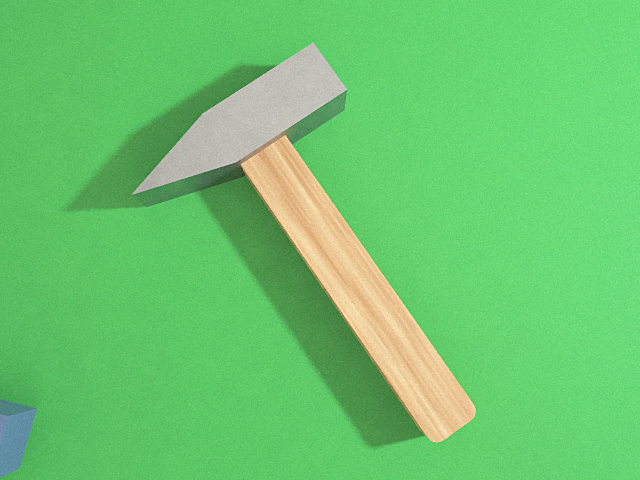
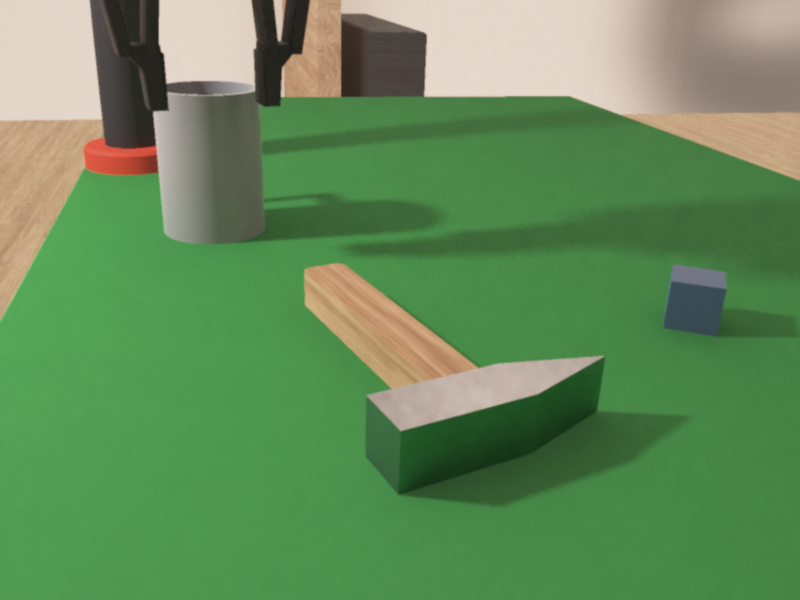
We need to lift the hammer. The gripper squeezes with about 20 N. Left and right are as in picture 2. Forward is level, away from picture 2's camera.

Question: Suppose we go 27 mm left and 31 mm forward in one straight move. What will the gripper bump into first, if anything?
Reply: The mug
